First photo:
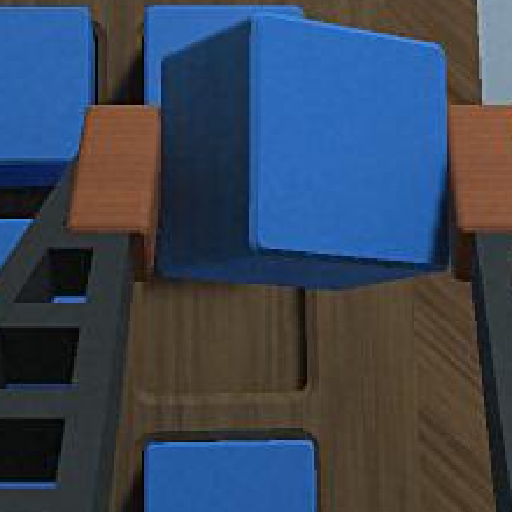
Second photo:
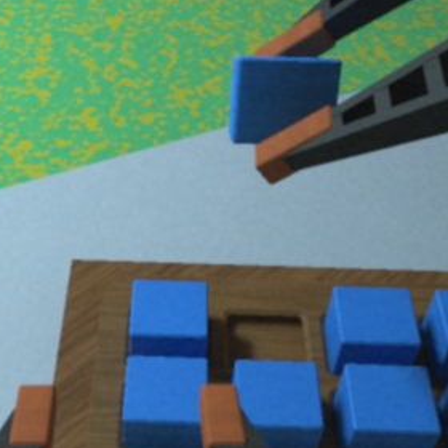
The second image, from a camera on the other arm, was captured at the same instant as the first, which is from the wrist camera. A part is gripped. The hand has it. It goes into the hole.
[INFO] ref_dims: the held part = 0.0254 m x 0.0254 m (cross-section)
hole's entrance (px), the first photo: (224, 309)
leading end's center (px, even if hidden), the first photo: (253, 174)
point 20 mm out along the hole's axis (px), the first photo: (228, 295)
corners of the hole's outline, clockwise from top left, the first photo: (141, 228), (304, 226), (308, 391), (141, 394)
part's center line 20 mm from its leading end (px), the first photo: (353, 143)
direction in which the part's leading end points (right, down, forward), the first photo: [-0.55, 0.21, 0.81]
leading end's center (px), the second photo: (277, 140)
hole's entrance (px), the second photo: (266, 341)
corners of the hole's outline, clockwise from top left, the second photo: (227, 311), (302, 314), (308, 372), (228, 369)
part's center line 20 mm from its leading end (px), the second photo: (284, 59)
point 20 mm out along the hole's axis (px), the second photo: (274, 300)
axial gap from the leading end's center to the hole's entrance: 80.5 mm
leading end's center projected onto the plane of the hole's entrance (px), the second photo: (246, 338)
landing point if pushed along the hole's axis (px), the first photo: (229, 266)

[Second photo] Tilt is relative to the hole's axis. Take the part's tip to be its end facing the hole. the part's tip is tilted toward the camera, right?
yes

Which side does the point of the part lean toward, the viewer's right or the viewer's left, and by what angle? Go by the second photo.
The viewer's right, 4.3°

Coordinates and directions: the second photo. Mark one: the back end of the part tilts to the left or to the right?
left
